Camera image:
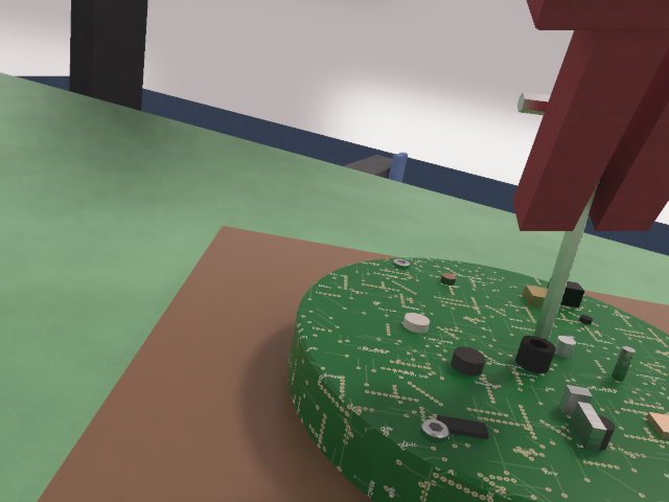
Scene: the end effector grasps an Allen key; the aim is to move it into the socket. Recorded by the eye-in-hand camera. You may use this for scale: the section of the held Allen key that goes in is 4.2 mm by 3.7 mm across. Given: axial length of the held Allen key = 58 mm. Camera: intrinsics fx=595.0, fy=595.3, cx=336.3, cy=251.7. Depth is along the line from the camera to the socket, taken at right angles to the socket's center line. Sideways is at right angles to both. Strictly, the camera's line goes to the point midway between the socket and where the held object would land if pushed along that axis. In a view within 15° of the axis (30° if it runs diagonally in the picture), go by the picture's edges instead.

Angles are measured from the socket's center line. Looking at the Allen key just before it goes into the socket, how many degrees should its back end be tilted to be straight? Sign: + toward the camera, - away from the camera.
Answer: -5°
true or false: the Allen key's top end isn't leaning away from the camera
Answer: true
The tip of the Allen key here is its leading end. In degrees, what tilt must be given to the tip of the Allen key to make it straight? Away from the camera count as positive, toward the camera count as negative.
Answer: -5°
